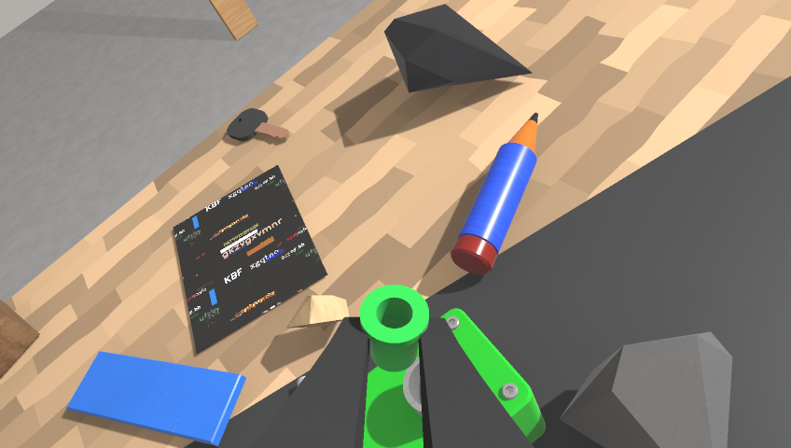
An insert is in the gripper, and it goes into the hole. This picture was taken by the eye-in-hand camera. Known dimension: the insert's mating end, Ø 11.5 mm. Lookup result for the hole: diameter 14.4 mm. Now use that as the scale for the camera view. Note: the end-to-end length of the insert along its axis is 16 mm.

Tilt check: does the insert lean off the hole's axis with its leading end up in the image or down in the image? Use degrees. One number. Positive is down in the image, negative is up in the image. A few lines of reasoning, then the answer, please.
Leading end at (394, 350)
10 mm back along its center line: (394, 328)
If it were straight, that would be at (379, 332)
The difference has a component of 3.2 px up in the image
At about 3.91 px/mm, that's 3.2 / 3.91 = 0.8 mm
Its upper end leans asin(0.8 / 10) = 5° that way, so its leading end points down in the image
Answer: +5

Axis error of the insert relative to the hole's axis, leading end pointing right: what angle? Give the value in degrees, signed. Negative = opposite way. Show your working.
Leading end at (394, 350)
10 mm back along its center line: (394, 328)
If it were straight, that would be at (379, 332)
The difference has a component of 14.0 px right
At about 4.11 px/mm, that's 14.0 / 4.11 = 3.4 mm
Its upper end leans asin(3.4 / 10) = 20° that way, so its leading end points left
Answer: -20

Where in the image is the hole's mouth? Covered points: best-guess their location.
(432, 381)

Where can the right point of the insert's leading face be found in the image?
(417, 351)

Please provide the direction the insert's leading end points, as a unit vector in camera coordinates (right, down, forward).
[-0.01, 0.69, 0.73]

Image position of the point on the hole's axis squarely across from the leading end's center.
(399, 338)

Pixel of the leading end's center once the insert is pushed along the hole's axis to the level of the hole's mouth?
(427, 392)
